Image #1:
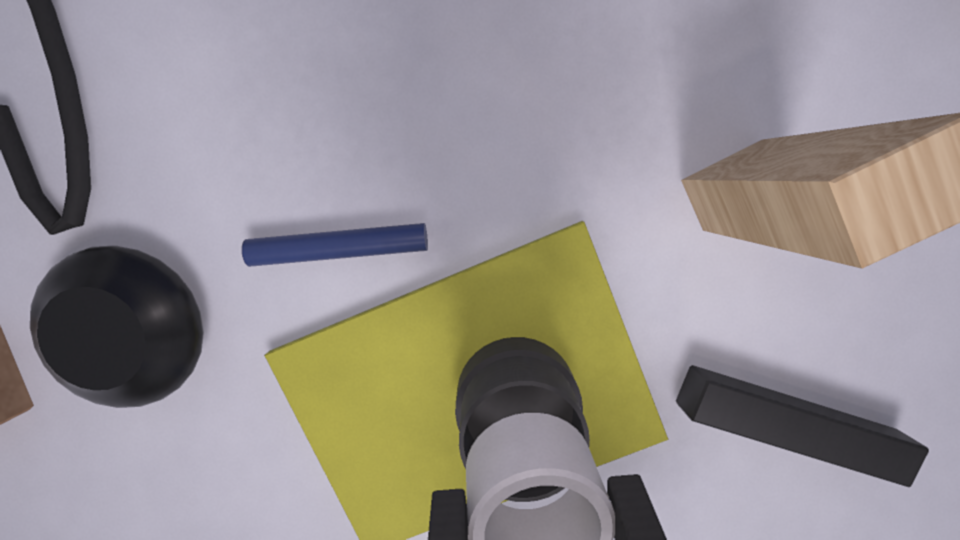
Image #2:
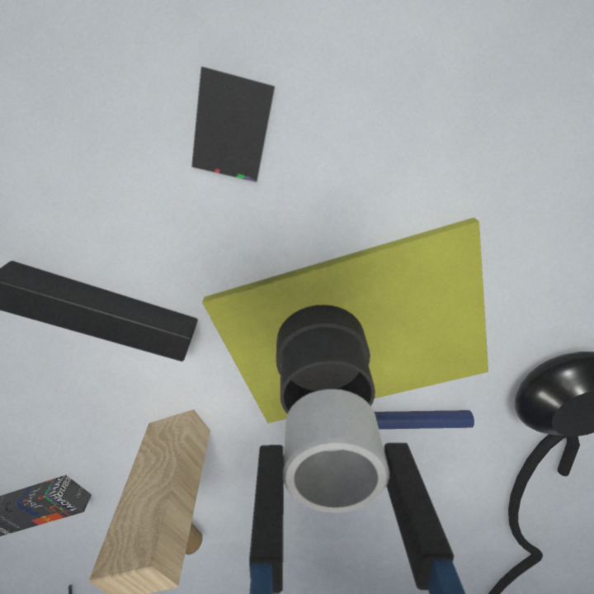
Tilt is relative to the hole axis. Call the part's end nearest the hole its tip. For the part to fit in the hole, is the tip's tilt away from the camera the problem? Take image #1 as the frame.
No
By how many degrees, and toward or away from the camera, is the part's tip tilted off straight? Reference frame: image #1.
6.9 degrees, toward the camera.
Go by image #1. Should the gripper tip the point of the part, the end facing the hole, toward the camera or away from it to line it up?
Away from it
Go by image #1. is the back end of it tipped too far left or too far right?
right
